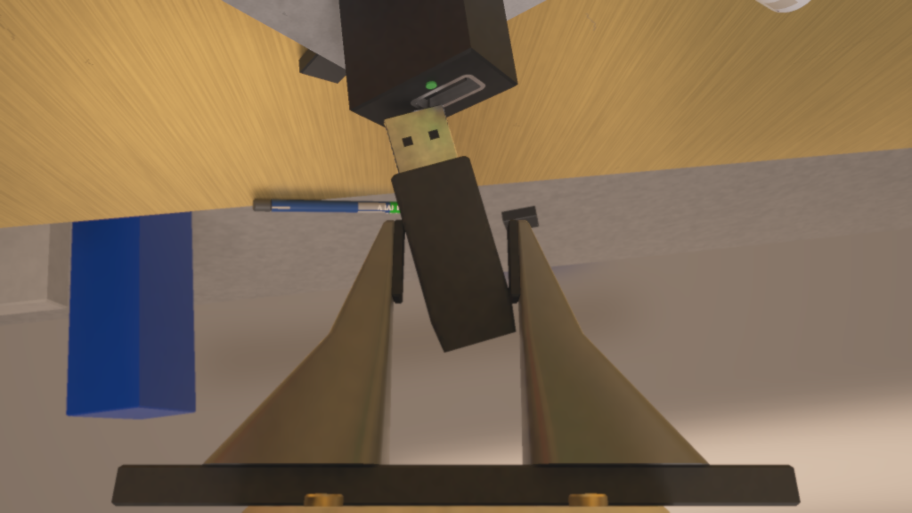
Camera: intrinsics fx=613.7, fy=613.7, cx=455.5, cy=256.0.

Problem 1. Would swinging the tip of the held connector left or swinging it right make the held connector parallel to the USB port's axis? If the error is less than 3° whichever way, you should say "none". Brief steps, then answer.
Tip at x=413, y=115
30 mm back along its center line: x=454, y=259
If it were straight, that would be at x=431, y=259
The difference has a component of 22.9 px right
At about 5.27 px/mm, that's 22.9 / 5.27 = 4.3 mm
Its tail end leans asin(4.3 / 30) = 8° that way, so its tip points left
So: Right

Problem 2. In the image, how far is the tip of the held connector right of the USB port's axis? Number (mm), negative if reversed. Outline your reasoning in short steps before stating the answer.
Tip at x=413, y=115, USB port at x=447, y=94
Gap along the axis ≈ 1.3 mm
Pushed straight in, it lands at x=412, y=109
Its miss has a component of 36.6 px left
Scale that way ≈ 5.09 px/mm
Offset = 36.6 / 5.09 = 7.2 mm
So: -7.2

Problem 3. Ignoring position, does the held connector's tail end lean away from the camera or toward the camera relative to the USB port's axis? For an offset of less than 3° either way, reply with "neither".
Away

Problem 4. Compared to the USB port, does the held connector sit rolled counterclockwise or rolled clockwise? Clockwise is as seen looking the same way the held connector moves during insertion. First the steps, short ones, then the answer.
Across its tip, its midline runs from x=384, y=122 to x=442, y=107
Matched to the USB port, that would run from x=390, y=127 to x=437, y=102
So it's rolled about 35° clockwise
So: Clockwise

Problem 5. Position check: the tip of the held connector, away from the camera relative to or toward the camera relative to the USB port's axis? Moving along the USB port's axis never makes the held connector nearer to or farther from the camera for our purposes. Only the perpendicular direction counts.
Away

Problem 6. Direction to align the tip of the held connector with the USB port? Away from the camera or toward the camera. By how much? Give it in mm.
Toward, 3.9 mm
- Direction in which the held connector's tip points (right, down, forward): [-0.28, -0.95, 0.12]
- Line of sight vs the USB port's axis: 60°
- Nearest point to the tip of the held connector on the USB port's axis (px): x=448, y=100
